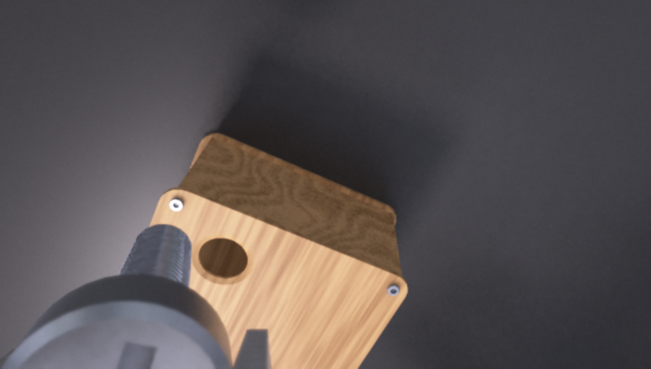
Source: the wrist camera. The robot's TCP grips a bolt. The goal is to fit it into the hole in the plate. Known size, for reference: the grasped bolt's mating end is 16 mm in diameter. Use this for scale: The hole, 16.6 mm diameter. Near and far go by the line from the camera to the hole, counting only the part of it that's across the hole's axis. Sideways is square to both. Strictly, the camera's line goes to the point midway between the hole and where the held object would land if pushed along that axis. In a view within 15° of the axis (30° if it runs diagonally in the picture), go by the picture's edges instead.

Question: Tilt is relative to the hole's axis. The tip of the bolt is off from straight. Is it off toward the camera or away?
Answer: away

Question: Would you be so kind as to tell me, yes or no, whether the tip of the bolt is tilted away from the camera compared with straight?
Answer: Yes

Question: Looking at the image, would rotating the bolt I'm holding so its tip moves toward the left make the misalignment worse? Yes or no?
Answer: Yes

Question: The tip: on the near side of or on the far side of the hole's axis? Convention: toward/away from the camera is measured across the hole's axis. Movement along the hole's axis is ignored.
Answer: Near side

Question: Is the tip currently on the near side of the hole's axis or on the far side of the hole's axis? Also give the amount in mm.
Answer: 13 mm to the near side

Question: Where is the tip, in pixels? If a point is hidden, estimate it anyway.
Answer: [162, 250]

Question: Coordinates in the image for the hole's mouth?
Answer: [222, 260]

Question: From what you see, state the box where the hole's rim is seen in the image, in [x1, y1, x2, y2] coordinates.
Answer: [197, 239, 247, 280]

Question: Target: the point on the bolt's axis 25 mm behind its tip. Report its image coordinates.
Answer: [153, 281]

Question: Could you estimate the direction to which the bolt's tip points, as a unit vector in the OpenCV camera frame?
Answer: [-0.28, -0.09, 0.96]

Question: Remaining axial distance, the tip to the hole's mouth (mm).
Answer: 22 mm

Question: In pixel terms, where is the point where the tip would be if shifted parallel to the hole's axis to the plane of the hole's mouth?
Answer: [186, 209]
